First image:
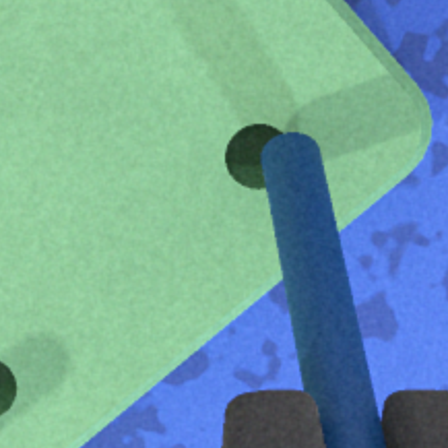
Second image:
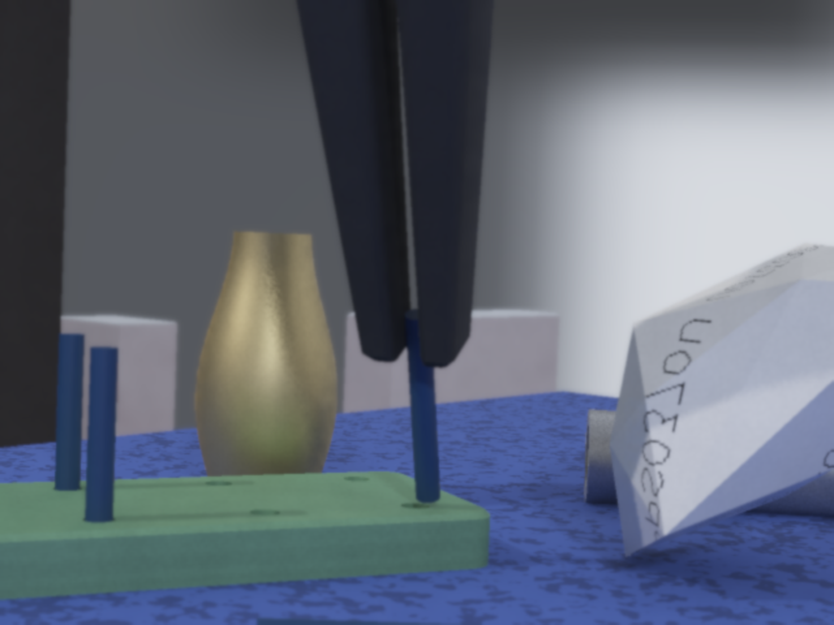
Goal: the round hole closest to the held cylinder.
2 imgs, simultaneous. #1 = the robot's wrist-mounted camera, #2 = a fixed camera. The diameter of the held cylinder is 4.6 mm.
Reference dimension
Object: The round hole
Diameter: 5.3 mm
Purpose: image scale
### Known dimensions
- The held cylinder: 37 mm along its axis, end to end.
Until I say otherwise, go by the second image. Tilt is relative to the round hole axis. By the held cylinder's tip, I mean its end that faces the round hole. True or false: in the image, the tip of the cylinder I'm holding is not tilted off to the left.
True

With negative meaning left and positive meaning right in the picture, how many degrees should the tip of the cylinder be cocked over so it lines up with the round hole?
-5°

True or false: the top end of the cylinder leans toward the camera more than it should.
True

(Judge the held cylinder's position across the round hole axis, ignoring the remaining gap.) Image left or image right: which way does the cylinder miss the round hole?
Image right

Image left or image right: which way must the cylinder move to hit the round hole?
Image left
